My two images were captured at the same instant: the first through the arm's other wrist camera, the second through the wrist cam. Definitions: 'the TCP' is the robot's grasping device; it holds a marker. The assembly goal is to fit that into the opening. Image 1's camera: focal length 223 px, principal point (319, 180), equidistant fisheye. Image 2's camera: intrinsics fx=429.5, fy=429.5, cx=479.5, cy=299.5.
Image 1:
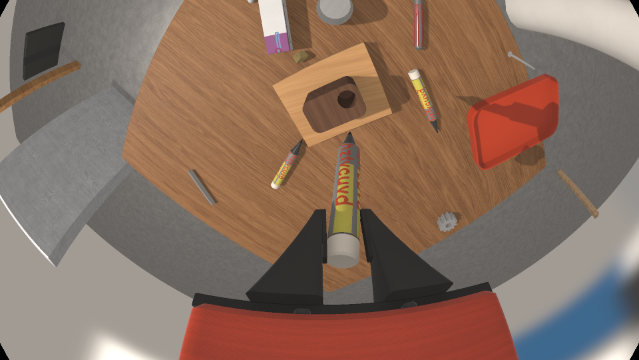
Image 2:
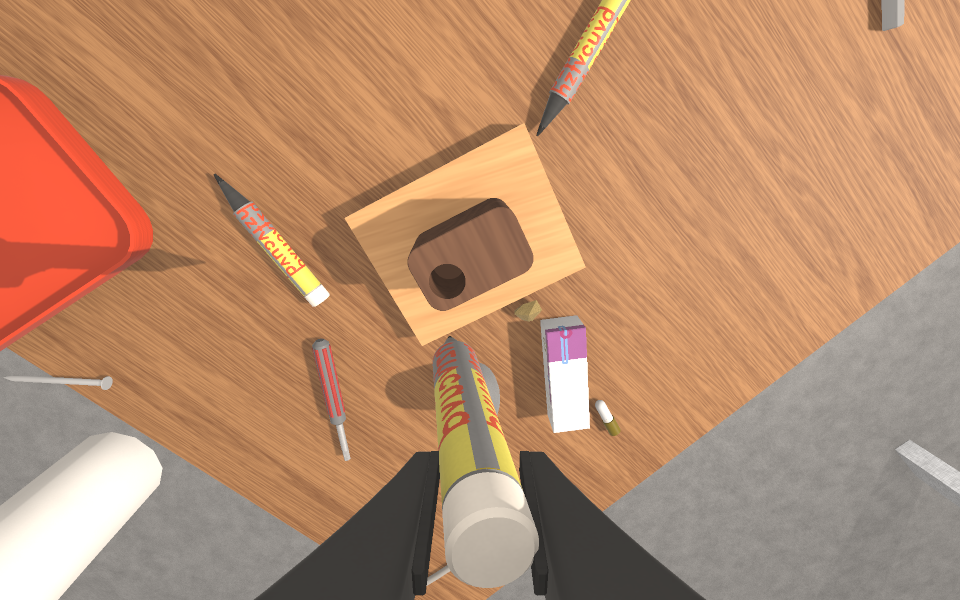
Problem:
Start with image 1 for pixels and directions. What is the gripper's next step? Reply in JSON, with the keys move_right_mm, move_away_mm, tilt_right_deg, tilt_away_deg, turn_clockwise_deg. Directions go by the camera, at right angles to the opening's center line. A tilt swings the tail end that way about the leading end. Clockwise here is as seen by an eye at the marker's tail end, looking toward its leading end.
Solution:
{"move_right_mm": 3.9, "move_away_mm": -1.7, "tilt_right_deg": 6, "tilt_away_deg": -5, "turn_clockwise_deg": 0}
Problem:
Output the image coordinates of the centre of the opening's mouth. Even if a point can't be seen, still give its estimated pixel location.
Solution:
(347, 99)
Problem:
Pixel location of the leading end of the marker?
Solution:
(349, 132)
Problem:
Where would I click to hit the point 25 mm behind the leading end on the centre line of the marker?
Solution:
(349, 150)
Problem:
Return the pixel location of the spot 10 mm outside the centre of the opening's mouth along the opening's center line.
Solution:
(347, 101)
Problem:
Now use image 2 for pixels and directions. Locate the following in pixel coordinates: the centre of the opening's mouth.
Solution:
(447, 281)
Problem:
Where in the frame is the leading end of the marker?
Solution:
(449, 337)
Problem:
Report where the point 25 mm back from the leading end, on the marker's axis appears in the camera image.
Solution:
(454, 360)
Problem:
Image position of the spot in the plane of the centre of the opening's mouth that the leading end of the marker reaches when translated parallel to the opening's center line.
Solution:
(452, 277)
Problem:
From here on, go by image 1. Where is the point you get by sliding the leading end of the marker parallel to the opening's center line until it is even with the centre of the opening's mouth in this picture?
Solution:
(344, 101)
